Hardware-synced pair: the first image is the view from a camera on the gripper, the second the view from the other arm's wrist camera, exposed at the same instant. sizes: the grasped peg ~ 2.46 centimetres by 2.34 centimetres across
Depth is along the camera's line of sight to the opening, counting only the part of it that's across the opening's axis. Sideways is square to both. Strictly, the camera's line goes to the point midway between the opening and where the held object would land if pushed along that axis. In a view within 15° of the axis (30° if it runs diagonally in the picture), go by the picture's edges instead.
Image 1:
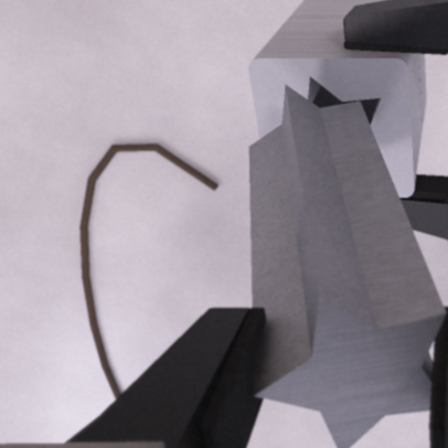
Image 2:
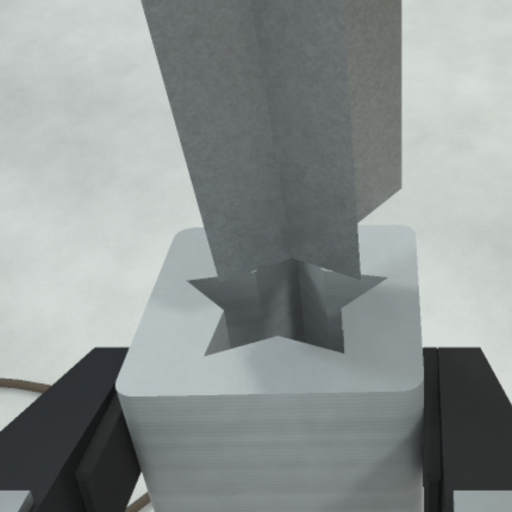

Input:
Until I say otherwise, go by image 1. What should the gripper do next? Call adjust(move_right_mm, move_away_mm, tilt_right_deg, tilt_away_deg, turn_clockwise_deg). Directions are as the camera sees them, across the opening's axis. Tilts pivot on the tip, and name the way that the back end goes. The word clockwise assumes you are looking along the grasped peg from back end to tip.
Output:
adjust(3.5, 0.5, -13, 7, 0)
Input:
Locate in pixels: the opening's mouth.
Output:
(335, 132)
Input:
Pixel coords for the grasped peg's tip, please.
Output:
(313, 140)
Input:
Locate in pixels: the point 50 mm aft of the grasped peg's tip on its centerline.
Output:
(338, 259)
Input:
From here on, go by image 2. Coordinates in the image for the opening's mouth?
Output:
(284, 298)
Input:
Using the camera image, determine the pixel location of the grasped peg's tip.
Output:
(296, 212)
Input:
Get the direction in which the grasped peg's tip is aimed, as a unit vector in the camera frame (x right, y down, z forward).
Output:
[-0.01, 0.61, 0.79]
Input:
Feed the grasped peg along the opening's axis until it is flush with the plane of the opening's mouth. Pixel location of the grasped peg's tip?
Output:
(303, 284)
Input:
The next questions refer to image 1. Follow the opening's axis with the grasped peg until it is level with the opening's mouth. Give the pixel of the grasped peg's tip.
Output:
(321, 123)
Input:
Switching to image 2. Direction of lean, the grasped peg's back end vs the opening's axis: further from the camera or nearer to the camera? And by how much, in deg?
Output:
nearer, 14°
